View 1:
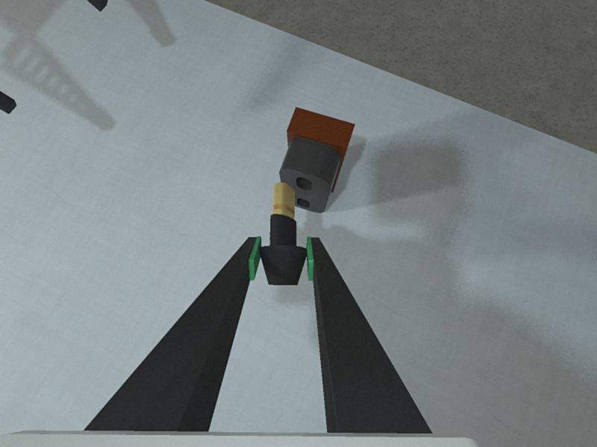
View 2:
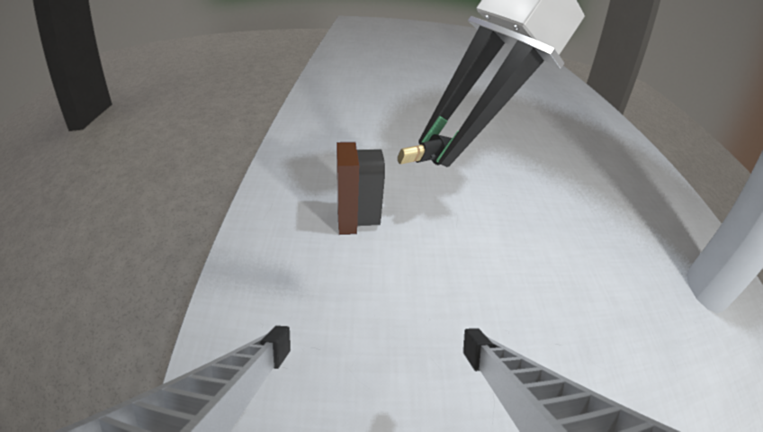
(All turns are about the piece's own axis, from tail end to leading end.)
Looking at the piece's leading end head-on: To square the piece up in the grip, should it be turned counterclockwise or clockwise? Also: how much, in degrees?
22 degrees counterclockwise
